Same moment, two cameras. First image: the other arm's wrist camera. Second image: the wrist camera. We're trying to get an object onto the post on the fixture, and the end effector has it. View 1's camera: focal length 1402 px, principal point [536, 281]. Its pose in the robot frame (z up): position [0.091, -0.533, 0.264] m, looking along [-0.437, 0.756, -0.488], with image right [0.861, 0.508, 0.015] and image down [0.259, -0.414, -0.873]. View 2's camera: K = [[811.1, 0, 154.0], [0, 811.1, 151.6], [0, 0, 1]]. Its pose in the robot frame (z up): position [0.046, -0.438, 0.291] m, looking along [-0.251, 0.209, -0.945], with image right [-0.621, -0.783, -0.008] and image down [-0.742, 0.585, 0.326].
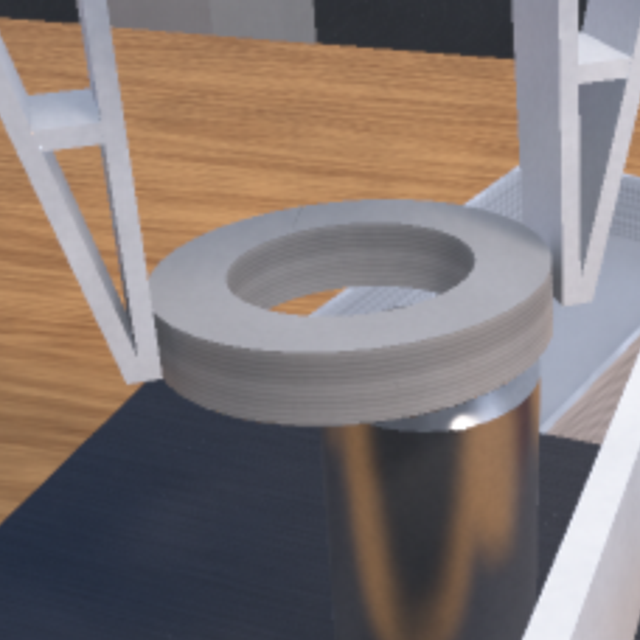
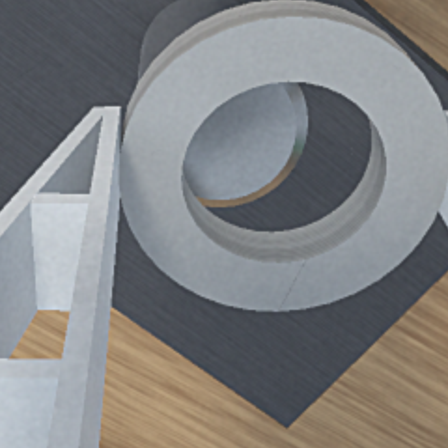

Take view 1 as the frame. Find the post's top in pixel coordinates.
[428, 351]

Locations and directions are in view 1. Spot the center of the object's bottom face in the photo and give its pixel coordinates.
[357, 333]

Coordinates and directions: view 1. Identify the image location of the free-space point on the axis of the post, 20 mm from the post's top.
[423, 192]

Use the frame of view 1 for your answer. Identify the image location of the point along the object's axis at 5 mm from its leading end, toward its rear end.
[353, 292]

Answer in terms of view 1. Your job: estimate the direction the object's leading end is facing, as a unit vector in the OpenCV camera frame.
[0.03, 0.92, 0.38]

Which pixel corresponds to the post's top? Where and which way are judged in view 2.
[221, 130]

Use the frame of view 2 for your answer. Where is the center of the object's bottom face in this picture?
[275, 150]

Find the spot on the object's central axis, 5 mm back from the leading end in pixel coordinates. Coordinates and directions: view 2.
[280, 166]

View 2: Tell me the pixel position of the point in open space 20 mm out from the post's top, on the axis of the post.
[232, 180]

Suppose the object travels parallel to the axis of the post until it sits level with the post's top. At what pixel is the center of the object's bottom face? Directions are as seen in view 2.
[273, 144]

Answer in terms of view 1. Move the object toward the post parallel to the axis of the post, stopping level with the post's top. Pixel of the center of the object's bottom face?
[358, 354]

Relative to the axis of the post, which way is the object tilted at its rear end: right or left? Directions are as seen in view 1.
left

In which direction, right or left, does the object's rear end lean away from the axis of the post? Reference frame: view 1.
left

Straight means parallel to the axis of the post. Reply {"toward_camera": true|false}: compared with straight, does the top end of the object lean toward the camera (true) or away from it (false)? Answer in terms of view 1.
{"toward_camera": false}
